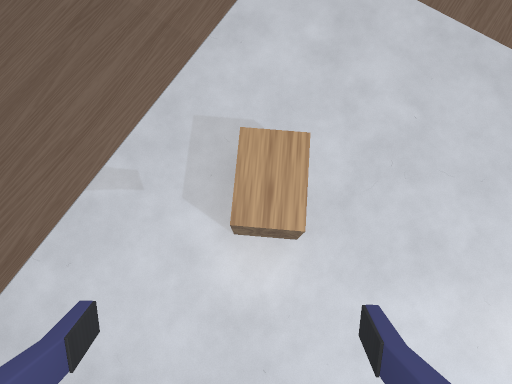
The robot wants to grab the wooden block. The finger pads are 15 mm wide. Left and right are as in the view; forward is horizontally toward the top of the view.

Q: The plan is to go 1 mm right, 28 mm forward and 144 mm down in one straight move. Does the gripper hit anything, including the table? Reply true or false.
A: false
